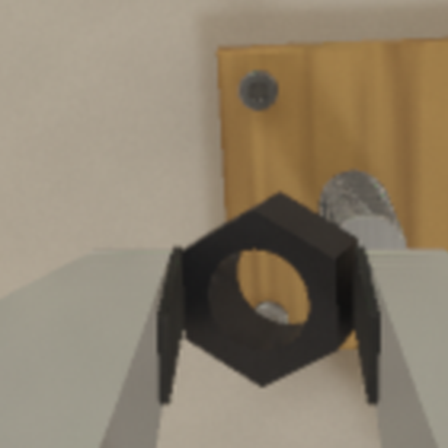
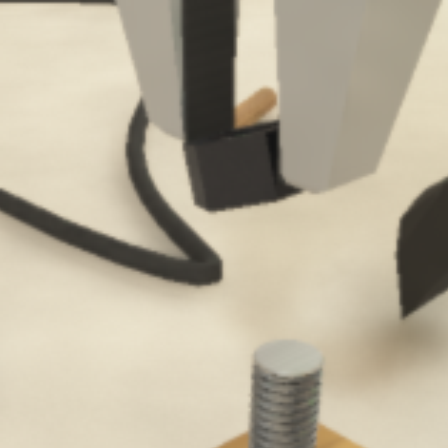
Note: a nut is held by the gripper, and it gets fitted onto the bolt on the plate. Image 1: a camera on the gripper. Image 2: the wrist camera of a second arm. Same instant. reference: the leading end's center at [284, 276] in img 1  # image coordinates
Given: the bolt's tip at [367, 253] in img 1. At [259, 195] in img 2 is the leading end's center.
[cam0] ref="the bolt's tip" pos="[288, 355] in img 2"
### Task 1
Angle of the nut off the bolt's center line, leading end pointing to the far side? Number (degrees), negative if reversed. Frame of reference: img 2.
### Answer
-13
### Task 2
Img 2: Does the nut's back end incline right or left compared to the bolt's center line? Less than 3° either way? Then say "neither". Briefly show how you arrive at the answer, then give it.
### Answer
Leading end at [259, 195]
10 mm back along its center line: [245, 118]
If it were straight, that would be at [262, 120]
The difference has a component of 18.3 px left
At about 7.8 px/mm, that's 18.3 / 7.8 = 2.3 mm
Its back end leans asin(2.3 / 10) = 13° that way, so its leading end points right
So: left
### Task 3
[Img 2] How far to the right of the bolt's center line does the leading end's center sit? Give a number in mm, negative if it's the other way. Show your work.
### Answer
Leading end at [259, 195], bolt at [288, 355]
Gap along the axis ≈ 18.8 mm
Pushed straight on, it lands at [253, 321]
Its miss has a component of 37.0 px left
Scale that way ≈ 7.19 px/mm
Offset = 37.0 / 7.19 = 5.1 mm
So: -5.1
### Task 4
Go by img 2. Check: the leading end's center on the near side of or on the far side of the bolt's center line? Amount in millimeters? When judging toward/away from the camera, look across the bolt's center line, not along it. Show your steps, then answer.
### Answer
Img 2: leading end at [259, 195], bolt at [288, 355]
Img 1: leading end at [284, 276], bolt at [367, 253]
Let g be the gap along the axis, d the offset away from img 2's camera, and s the offset to the right in img 2
s ≈ -5.2 mm
In img 2 it looks 20.9 mm out along the axis: 0.87 g + 0.5 d + 0.01 s = 20.9
In img 1 it looks -0.1 mm out along the axis: 0.28 g - 0.84 d - 0.46 s = -0.1
Solving: g = 18.8 mm, d = 9.2 mm
So: 9.2 mm to the far side
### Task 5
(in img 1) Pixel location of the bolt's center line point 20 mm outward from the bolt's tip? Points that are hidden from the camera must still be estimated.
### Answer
[382, 305]
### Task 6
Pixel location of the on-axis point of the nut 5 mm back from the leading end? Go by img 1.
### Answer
[269, 290]
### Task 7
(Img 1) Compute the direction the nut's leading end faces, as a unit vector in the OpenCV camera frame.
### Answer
[0.32, -0.18, 0.93]
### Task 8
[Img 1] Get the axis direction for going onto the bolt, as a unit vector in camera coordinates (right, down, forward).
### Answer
[0.00, -0.18, 0.98]
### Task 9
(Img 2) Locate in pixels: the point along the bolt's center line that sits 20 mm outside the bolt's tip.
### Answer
[298, 216]
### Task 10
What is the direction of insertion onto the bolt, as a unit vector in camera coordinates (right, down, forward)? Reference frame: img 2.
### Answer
[0.01, 0.81, 0.59]
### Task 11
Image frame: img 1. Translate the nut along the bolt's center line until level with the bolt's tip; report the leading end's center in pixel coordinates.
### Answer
[282, 231]
